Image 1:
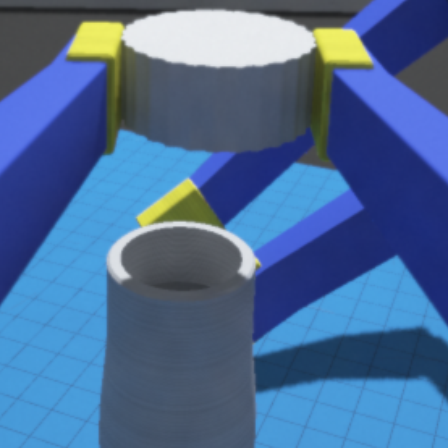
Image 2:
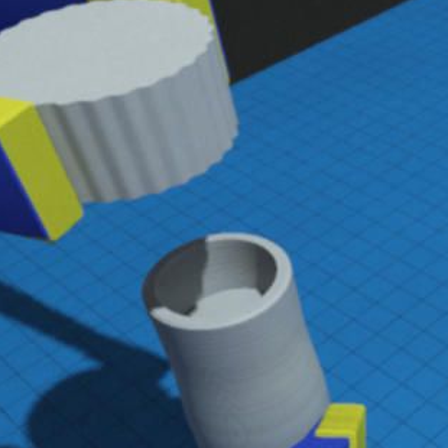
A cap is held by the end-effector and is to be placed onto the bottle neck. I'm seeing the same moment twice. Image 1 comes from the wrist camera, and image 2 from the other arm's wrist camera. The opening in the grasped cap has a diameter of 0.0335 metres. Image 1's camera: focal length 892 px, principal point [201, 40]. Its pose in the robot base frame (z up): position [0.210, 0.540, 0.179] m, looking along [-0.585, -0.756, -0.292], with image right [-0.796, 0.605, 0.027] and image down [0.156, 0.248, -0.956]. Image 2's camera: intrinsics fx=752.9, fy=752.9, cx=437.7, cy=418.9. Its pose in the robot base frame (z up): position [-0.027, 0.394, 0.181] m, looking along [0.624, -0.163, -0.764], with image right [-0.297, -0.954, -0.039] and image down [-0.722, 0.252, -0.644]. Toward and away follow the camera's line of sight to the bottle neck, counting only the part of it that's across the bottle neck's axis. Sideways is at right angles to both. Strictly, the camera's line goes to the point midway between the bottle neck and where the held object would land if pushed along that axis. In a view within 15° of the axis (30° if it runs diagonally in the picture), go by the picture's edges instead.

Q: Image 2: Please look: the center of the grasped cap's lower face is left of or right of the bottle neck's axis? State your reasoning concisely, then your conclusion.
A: Bottom at [130, 141], bottle neck at [216, 276]
Gap along the axis ≈ 34.1 mm
Pushed straight on, it lands at [187, 291]
Its miss has a component of 32.5 px left
Scale that way ≈ 4.87 px/mm
Offset = 32.5 / 4.87 = 6.7 mm
So: Left
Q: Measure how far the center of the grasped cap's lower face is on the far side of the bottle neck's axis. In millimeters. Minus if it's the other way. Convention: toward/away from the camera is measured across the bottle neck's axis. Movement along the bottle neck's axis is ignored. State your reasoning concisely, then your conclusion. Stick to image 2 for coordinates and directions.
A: Image 2: bottom at [130, 141], bottle neck at [216, 276]
Image 1: bottom at [216, 114], bottle neck at [181, 256]
Let g be the gap along the axis, d the offset away from image 2's camera, and s the offset to the right in image 2
s ≈ -6.7 mm
In image 2 it looks 26.0 mm out along the axis: 0.8 g + 0.59 d + 0.01 s = 26.0
In image 1 it looks 27.6 mm out along the axis: 0.86 g - 0.35 d + 0.37 s = 27.6
Solving: g = 34.1 mm, d = -2.1 mm
So: -2.1
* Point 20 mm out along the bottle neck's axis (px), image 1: [183, 170]
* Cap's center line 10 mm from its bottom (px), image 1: [217, 66]
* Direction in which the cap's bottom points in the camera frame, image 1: [-0.03, 0.96, 0.29]
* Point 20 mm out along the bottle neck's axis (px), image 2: [188, 194]
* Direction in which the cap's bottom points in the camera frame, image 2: [0.04, 0.64, 0.76]
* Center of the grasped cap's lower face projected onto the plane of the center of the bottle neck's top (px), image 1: [210, 265]
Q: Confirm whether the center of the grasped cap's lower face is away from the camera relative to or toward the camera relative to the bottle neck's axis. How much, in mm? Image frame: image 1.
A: Toward, 3.2 mm
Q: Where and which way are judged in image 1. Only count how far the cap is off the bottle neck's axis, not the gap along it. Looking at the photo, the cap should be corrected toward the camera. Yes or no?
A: No
